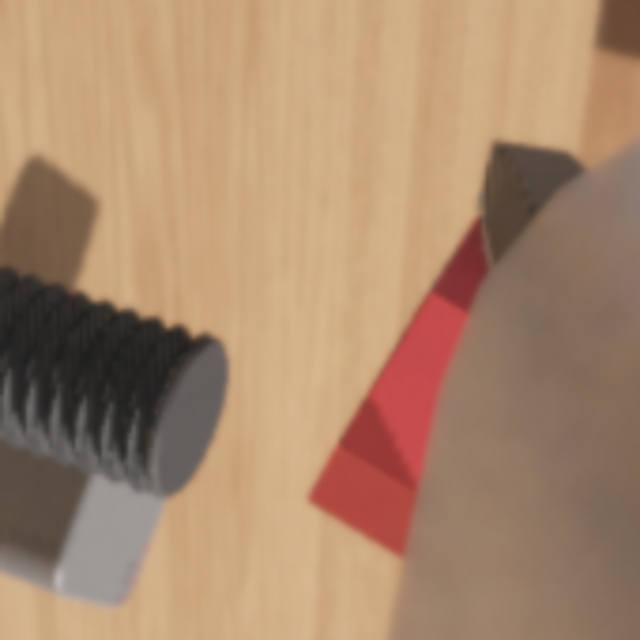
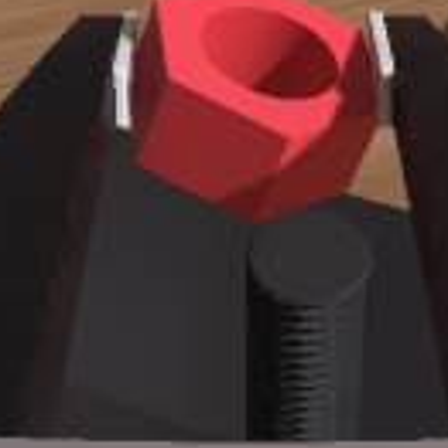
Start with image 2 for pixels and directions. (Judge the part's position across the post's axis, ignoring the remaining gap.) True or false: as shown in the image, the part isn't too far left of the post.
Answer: False
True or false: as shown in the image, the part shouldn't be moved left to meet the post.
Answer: True
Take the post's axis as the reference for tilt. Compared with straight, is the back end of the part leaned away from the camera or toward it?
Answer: Away from the camera
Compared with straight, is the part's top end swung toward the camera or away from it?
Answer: The top end is swung away from the camera.
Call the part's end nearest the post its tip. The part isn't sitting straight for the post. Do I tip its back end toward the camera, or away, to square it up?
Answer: Toward
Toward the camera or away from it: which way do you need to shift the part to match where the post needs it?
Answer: Toward
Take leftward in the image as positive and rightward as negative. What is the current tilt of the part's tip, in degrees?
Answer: 17°
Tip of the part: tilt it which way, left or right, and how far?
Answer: 17° to the right
